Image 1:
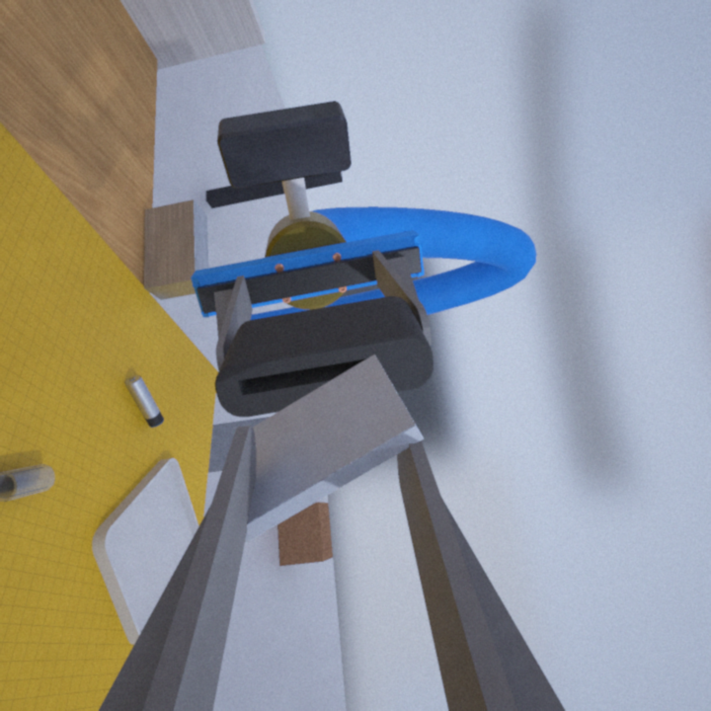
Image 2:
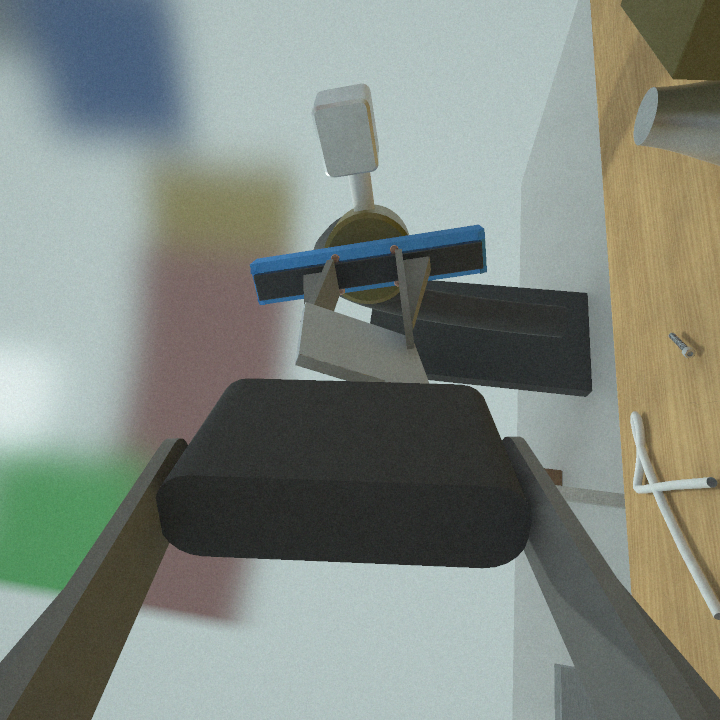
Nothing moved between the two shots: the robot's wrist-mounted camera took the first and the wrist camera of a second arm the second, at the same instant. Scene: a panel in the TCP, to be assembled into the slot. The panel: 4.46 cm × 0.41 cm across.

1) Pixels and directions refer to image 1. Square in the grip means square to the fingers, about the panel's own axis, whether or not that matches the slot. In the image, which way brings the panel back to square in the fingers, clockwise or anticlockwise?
clockwise

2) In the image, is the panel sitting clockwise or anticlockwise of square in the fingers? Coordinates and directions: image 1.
anticlockwise

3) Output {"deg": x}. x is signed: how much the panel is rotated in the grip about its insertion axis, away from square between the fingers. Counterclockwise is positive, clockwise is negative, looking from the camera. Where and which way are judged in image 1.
{"deg": 30}

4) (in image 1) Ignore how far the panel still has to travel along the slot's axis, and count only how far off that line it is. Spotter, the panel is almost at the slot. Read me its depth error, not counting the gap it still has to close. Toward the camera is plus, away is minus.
+1 mm

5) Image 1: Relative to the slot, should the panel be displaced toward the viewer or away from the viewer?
Away from the viewer

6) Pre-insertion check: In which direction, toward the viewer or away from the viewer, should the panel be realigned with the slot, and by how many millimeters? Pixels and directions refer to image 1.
Away from the viewer, 1 mm

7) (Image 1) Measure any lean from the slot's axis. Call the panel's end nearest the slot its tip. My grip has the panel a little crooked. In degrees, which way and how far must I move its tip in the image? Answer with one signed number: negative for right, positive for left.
-5°

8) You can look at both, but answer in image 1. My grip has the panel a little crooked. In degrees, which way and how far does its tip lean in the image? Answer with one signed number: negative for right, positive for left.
5°

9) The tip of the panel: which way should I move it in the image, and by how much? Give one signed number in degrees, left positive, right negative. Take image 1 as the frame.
-5°

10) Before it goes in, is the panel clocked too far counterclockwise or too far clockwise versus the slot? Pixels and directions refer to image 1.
counterclockwise

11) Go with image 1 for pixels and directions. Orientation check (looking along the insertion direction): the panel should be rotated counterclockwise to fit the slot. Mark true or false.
False

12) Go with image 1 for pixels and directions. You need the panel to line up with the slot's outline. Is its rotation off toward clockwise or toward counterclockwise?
It's off toward counterclockwise.

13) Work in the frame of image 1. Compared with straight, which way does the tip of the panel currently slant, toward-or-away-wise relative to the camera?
Away from the camera

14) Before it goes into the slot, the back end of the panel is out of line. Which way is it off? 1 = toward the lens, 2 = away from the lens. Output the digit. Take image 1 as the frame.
1

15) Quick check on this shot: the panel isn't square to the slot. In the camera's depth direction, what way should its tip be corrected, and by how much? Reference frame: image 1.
Toward the camera, 5°

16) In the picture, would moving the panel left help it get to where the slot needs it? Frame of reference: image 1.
Yes
